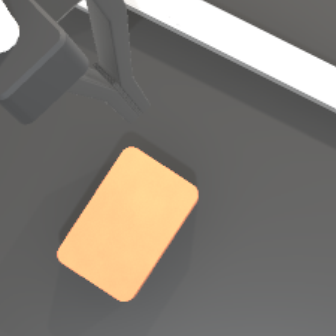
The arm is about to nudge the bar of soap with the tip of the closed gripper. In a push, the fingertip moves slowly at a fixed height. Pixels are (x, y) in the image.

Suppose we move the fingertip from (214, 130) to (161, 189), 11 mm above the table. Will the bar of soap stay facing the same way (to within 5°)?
Yes.
